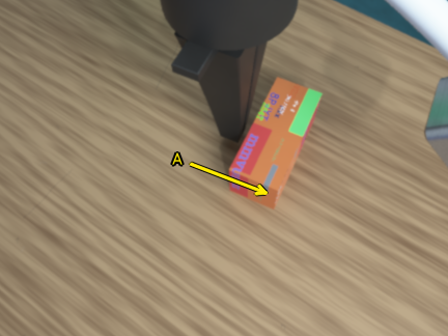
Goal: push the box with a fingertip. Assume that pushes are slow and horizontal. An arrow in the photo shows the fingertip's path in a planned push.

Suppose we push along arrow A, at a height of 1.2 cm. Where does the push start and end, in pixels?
From [191, 164] to [265, 192]

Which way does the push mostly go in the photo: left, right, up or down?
right

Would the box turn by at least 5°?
Yes
